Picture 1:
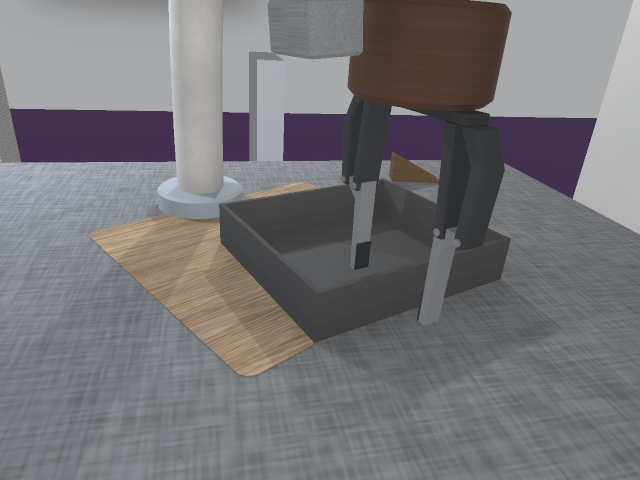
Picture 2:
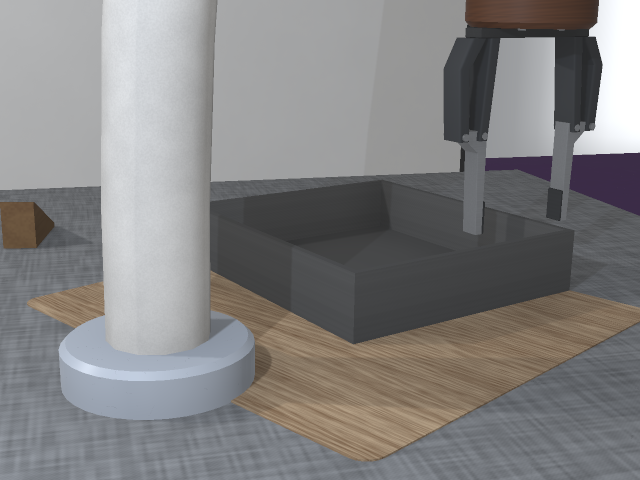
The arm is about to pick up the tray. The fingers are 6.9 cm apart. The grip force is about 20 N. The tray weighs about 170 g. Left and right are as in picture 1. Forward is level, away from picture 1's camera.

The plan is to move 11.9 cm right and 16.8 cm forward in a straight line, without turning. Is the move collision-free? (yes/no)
no
